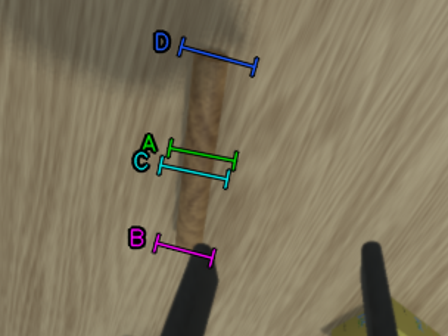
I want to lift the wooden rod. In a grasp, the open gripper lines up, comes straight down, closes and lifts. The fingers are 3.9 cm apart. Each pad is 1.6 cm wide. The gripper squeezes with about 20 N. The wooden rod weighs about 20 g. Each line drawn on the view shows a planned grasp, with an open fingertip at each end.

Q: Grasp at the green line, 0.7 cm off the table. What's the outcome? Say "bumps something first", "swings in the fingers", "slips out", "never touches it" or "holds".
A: holds
